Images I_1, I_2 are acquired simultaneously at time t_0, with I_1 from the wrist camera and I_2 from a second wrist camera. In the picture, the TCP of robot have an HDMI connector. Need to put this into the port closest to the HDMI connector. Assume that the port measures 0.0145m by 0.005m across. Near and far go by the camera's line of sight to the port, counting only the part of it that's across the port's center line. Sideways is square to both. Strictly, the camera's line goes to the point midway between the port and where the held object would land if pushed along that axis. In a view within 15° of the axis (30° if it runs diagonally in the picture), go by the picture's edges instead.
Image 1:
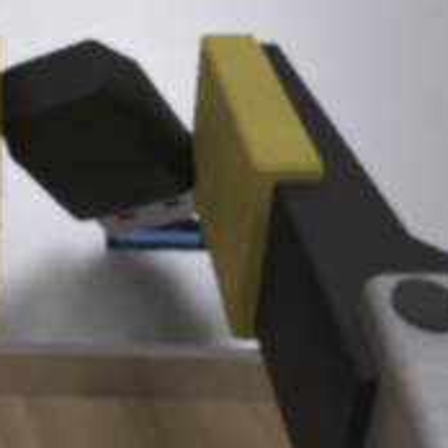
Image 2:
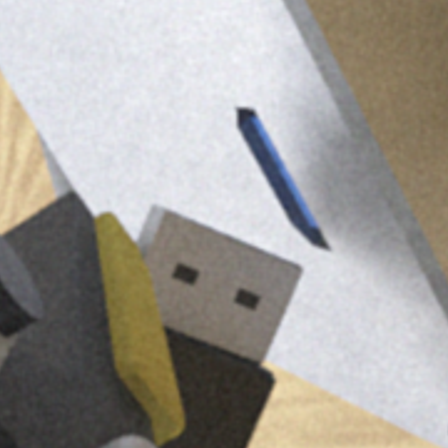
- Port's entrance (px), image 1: [159, 233]
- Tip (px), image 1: [161, 209]
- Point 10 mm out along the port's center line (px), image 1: [173, 194]
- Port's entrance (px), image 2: [278, 178]
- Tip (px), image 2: [224, 233]
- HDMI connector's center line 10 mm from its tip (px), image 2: [177, 344]
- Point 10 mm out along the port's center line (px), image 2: [186, 249]
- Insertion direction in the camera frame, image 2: [0.79, -0.59, 0.15]
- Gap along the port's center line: 6.5 mm
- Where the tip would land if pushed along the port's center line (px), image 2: [284, 187]
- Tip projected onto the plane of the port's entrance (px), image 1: [152, 234]

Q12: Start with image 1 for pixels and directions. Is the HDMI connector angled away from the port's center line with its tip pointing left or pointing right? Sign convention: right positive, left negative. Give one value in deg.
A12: 31

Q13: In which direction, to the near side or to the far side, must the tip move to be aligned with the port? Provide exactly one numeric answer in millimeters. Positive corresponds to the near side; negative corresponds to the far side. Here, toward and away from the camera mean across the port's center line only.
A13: -0.5

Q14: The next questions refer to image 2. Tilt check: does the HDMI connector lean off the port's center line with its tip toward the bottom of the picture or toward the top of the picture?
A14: Up

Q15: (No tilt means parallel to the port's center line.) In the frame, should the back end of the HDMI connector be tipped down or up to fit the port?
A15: up

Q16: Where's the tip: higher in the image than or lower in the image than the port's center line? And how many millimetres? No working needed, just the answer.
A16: Lower, 0.9 mm

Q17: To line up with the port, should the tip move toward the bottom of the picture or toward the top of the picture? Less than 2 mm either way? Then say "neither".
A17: neither
